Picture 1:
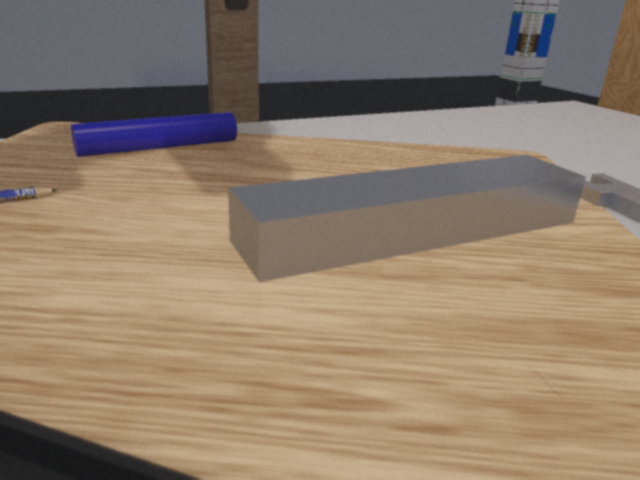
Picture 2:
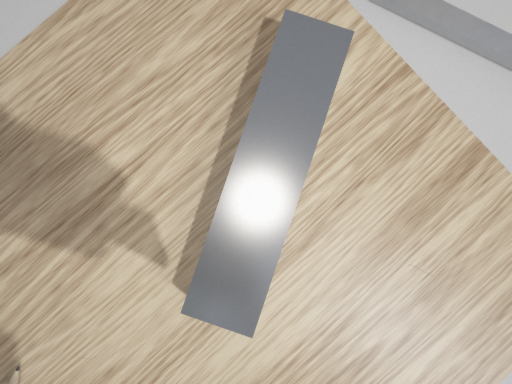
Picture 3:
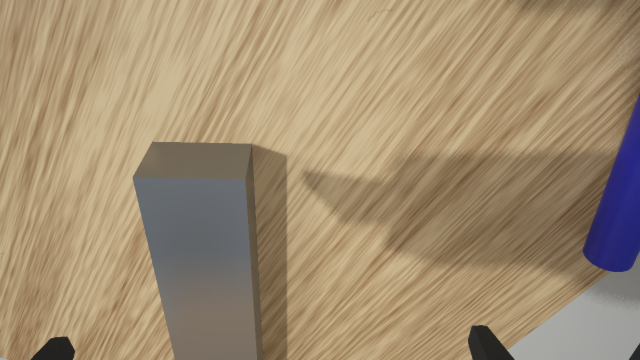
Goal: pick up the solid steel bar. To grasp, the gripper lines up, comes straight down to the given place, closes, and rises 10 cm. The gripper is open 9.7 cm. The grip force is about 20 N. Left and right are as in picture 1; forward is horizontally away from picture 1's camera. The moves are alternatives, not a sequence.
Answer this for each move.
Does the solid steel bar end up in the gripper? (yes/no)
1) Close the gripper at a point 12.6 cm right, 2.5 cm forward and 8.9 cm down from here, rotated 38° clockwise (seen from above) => no
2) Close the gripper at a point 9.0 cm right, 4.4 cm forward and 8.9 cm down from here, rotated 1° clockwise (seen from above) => no
